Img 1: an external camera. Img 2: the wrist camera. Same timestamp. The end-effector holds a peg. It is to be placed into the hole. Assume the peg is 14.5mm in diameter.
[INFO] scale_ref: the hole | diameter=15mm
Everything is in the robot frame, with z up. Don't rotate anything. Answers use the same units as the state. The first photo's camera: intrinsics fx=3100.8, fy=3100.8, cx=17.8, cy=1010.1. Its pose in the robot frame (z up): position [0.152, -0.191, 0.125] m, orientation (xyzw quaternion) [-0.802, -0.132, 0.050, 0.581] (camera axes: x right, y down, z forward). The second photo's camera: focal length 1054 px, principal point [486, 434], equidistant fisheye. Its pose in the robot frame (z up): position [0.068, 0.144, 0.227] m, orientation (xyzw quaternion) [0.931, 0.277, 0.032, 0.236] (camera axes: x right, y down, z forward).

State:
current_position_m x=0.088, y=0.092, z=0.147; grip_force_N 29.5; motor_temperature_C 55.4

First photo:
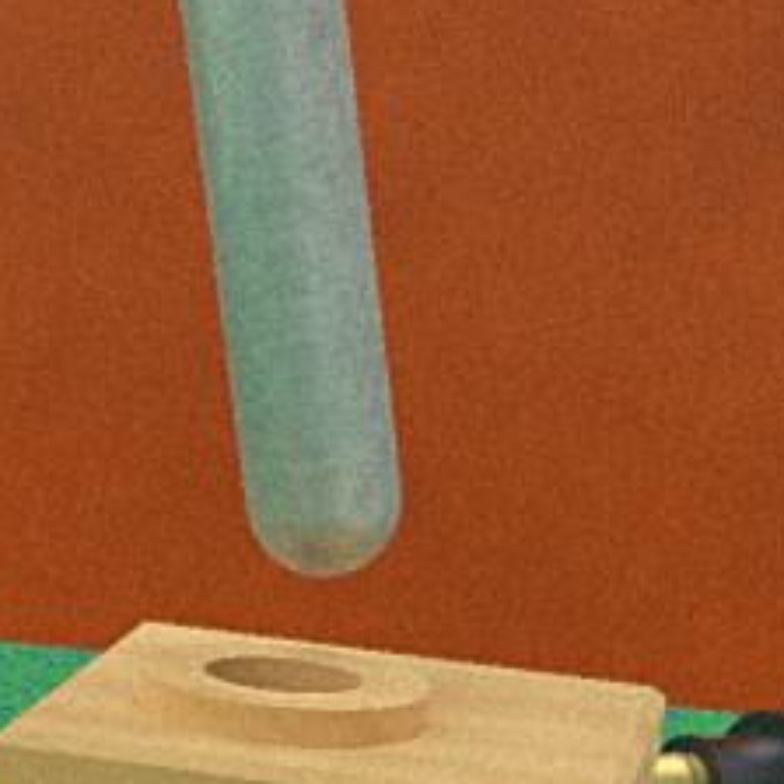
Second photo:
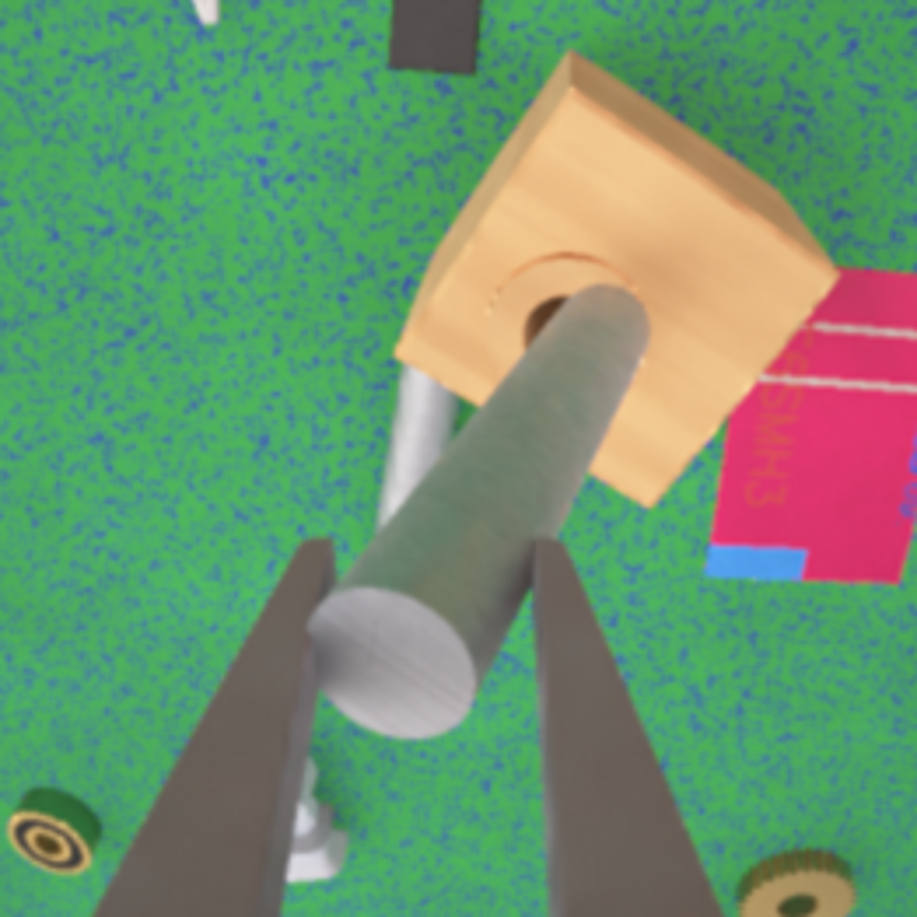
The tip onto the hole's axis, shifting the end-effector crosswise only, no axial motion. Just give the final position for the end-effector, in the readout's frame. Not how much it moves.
x=0.086, y=0.083, z=0.147

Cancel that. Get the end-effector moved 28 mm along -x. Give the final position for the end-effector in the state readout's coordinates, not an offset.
x=0.060, y=0.092, z=0.147
